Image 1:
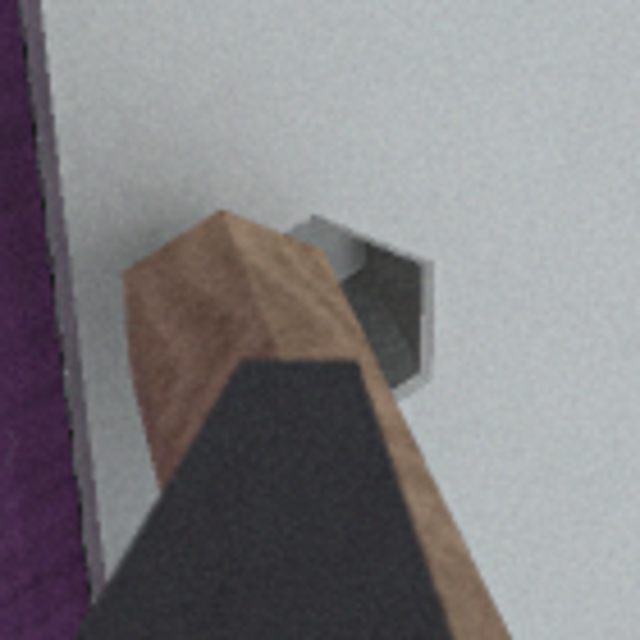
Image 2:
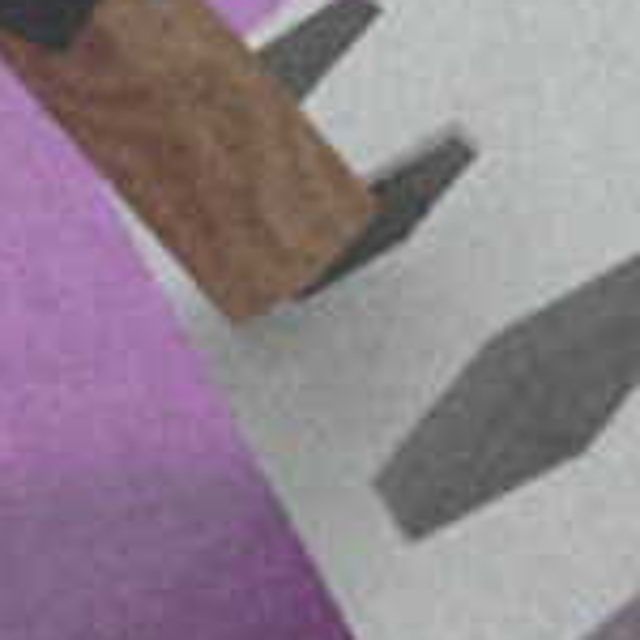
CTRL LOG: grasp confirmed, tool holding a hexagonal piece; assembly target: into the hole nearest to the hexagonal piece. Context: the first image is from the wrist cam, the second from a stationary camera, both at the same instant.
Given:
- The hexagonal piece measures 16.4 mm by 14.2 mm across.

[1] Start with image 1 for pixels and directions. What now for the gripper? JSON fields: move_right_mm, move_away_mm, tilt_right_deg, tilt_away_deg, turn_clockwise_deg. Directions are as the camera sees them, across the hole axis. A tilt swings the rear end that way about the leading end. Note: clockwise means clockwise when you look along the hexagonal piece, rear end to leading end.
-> {"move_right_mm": 5.3, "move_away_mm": 5.2, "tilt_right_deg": 0, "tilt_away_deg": 1, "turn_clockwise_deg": -1}
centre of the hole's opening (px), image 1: (316, 339)
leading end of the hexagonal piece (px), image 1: (225, 311)
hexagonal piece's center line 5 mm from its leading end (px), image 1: (238, 347)
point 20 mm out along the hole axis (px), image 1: (386, 502)
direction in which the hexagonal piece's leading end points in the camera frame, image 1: [-0.26, -0.50, 0.83]
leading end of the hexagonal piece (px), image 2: (299, 255)
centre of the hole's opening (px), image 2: (377, 210)
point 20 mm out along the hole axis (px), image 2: (206, 7)
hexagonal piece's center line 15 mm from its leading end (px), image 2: (171, 105)
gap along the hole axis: 0.3 mm
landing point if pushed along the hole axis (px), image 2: (301, 257)
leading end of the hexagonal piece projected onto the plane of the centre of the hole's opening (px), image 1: (225, 309)
